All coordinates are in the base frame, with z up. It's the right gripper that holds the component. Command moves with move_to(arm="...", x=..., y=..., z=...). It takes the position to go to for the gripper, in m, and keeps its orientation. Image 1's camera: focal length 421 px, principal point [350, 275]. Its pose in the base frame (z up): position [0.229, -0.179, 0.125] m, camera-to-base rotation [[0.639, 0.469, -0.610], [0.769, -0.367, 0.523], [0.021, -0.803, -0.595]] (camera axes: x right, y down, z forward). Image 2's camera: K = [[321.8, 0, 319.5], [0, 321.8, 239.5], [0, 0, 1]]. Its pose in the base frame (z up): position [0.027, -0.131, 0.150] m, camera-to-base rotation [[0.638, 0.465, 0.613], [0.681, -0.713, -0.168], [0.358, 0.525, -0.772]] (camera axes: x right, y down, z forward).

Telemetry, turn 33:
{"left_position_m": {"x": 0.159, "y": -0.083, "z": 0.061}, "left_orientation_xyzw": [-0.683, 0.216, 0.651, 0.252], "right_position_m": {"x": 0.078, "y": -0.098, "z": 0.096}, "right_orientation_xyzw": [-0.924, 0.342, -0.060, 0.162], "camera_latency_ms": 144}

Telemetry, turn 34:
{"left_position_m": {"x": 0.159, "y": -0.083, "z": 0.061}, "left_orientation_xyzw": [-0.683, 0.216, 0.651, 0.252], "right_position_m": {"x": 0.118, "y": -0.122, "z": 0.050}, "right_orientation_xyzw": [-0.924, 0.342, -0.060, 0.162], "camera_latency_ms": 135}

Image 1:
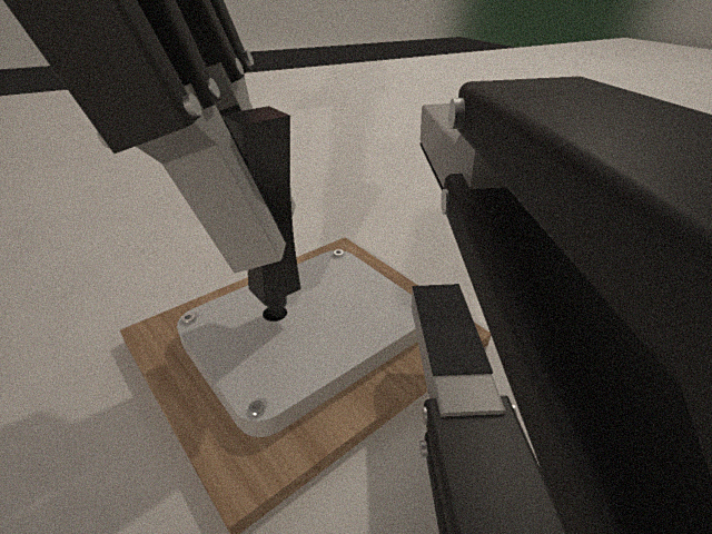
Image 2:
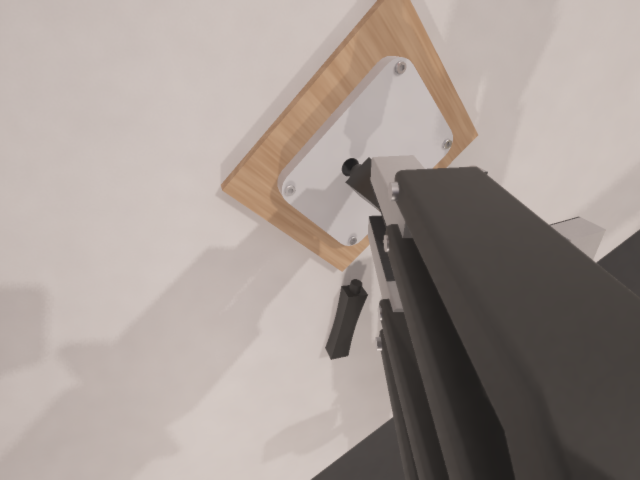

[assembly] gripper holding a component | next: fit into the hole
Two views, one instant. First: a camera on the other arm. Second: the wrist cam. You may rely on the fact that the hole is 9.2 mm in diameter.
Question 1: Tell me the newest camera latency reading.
135 ms
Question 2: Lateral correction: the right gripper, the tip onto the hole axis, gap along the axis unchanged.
move_to(arm="right", x=0.117, y=-0.123, z=0.050)
